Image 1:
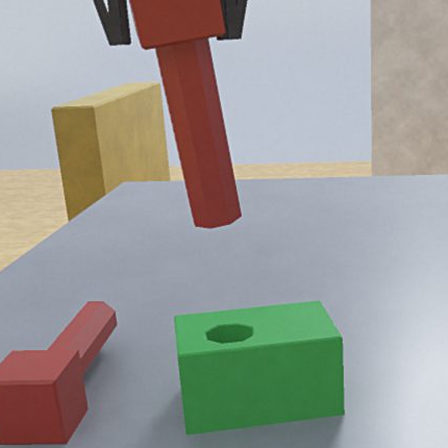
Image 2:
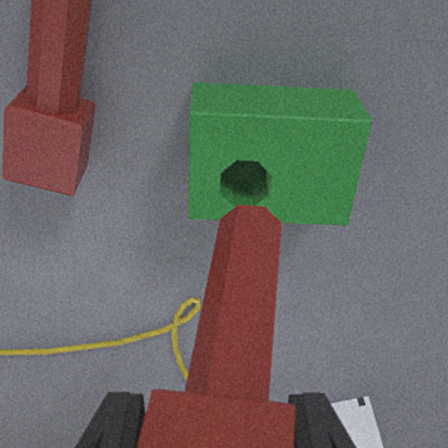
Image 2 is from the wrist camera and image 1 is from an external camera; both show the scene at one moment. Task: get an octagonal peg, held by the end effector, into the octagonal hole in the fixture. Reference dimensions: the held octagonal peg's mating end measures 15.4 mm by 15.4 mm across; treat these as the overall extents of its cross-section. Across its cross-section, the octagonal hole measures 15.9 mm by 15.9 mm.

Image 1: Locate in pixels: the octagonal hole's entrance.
(229, 332)

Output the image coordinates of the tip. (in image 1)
(217, 217)

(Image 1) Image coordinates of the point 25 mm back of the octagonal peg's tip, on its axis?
(201, 143)

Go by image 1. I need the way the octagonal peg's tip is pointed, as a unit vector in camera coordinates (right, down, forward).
[0.13, 0.85, 0.51]

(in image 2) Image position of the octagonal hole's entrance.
(245, 185)

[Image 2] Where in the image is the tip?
(250, 230)

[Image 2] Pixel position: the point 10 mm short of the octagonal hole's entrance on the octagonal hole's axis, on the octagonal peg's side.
(246, 199)

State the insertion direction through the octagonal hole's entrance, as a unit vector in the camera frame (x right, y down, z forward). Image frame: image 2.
[0.01, -0.62, 0.78]

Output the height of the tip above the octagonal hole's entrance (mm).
38

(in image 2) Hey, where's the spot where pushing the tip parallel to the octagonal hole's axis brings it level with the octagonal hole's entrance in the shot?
(244, 166)

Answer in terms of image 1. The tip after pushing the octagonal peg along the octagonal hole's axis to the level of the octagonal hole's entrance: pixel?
(226, 326)

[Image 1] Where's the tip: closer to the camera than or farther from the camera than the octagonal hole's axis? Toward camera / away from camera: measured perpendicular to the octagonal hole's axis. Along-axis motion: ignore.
Farther

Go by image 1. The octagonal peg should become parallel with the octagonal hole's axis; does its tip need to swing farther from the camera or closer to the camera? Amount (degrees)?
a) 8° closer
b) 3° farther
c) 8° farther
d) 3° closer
a

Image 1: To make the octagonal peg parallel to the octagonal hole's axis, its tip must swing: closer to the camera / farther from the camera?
Closer

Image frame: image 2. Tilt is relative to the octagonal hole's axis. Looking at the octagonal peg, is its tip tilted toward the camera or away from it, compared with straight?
toward
